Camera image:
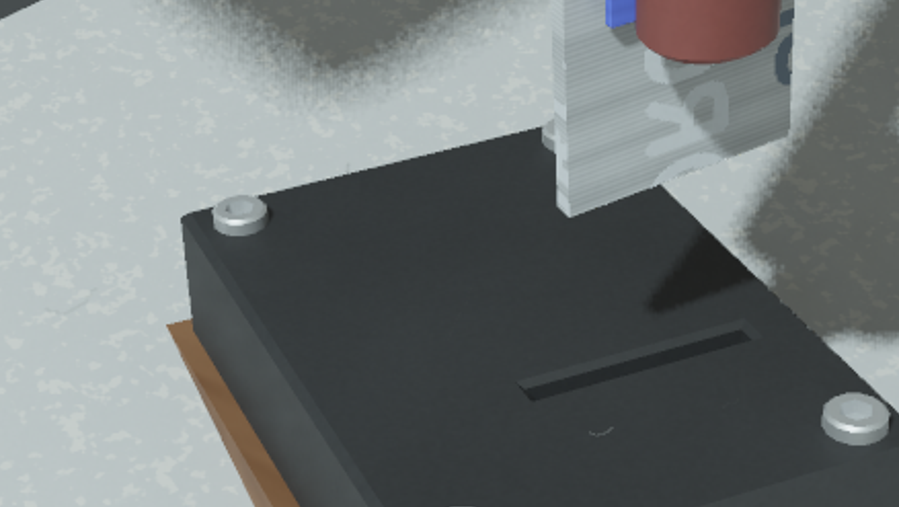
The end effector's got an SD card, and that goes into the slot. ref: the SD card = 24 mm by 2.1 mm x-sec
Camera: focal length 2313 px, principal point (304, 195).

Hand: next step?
Tilt the SD card's rear end 5° away from the camera, pivoting on its leading end. Twist it 5° clockwise, as seen from its rear end. Move the SD card 3.1 mm left and 5.2 mm away from the camera. Then push it straight in.
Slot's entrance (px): (640, 359)
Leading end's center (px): (675, 172)
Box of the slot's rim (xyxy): [524, 323, 753, 396]
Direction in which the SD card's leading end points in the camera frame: [0.09, 0.81, 0.57]
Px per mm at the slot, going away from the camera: 5.7
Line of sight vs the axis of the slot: 55°
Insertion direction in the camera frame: [0.07, 0.86, 0.51]
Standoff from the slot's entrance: 24.7 mm
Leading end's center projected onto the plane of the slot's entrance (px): (671, 390)
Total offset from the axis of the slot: 6.0 mm
